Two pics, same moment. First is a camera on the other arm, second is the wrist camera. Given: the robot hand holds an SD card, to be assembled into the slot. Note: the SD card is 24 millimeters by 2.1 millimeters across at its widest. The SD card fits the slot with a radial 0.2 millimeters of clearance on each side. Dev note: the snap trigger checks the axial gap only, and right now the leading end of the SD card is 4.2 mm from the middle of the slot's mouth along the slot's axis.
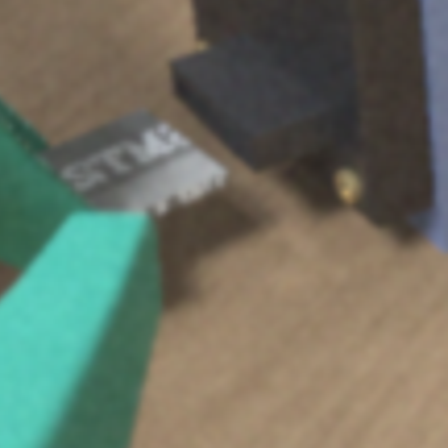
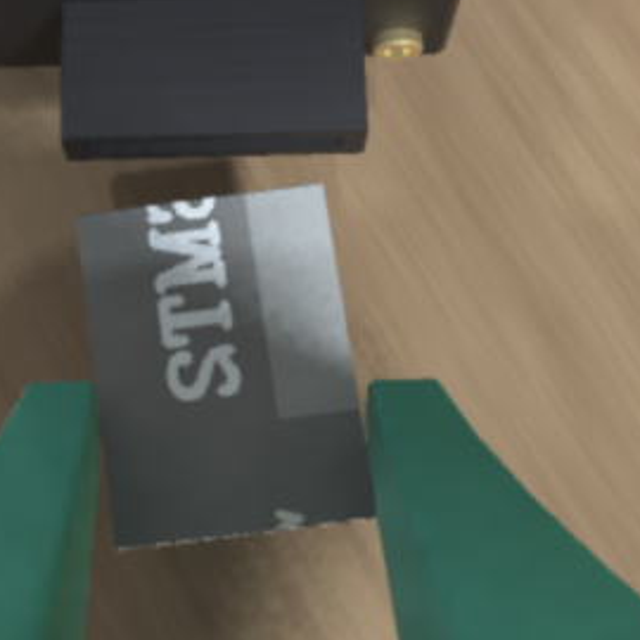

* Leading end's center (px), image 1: (184, 143)
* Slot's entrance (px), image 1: (210, 115)
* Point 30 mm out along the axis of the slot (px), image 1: (29, 180)
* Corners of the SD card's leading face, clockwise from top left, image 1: (143, 107), (226, 169), (227, 181), (145, 118)
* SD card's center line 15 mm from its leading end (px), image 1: (101, 180)
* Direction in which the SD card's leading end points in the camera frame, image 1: [0.81, -0.34, 0.48]
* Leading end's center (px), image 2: (198, 201)
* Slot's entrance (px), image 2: (213, 145)
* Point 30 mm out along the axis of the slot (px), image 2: (219, 462)
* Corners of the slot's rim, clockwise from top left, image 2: (84, 145), (343, 138), (342, 146), (87, 153)
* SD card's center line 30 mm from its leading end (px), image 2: (242, 512)
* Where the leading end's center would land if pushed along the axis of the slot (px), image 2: (197, 160)
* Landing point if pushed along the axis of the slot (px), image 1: (208, 134)
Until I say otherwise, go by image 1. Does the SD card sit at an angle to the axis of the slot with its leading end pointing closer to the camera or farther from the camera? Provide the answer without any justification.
Farther
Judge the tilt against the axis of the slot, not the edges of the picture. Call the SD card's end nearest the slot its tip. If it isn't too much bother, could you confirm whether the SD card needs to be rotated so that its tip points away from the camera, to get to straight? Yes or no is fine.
No
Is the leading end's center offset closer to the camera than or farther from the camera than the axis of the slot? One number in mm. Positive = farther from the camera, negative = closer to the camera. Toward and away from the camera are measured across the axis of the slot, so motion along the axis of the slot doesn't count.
+3.7
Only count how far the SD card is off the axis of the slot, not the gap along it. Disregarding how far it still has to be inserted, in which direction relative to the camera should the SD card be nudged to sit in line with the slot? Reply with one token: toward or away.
toward
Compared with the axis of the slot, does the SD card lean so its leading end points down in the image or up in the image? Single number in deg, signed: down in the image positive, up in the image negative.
-4
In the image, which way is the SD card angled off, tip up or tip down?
Tip up
